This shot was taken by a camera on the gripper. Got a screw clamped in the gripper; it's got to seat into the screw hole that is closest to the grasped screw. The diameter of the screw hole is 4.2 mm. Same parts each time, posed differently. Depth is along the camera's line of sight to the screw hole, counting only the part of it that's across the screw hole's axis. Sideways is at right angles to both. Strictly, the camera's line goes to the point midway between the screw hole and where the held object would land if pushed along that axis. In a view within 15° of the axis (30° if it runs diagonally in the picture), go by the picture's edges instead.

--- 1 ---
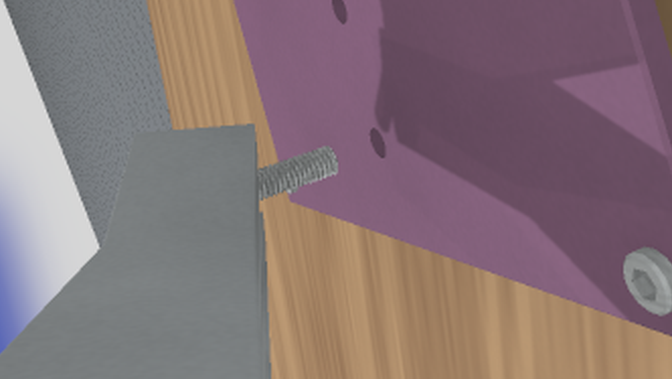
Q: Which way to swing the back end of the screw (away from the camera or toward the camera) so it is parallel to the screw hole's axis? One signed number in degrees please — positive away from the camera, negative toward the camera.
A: +3
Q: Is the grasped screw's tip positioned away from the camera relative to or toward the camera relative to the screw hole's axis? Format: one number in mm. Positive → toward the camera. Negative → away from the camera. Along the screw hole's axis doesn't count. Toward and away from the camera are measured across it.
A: 0.0
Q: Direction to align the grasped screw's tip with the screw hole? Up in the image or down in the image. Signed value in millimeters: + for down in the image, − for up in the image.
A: 0.0
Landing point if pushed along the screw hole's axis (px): [377, 143]

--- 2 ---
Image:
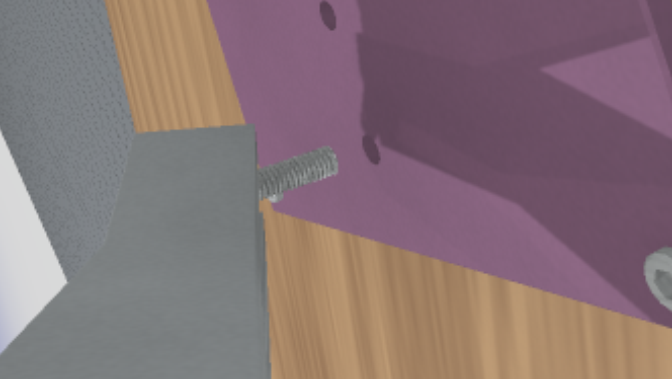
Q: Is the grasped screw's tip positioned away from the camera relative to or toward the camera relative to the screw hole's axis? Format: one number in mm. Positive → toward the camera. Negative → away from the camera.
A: -1.1
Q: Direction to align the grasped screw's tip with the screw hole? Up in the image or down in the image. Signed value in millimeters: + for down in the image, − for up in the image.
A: +0.8
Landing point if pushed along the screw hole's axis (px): [365, 145]

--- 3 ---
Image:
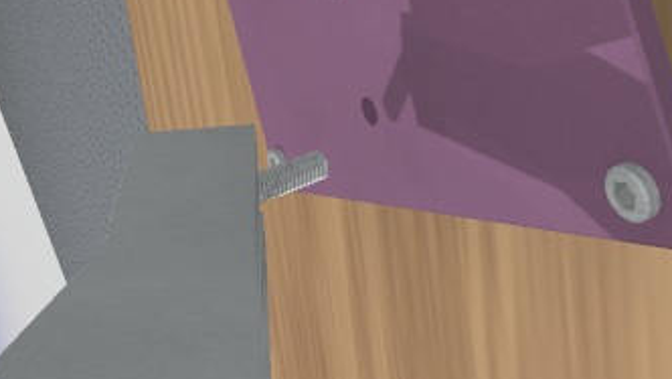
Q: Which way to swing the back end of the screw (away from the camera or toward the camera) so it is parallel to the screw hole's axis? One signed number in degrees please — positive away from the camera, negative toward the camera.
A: +13
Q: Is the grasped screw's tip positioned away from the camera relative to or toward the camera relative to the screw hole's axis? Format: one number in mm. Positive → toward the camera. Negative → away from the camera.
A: +0.6
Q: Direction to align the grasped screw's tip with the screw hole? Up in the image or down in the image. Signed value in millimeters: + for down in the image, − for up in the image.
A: -4.8
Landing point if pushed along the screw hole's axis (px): [382, 142]
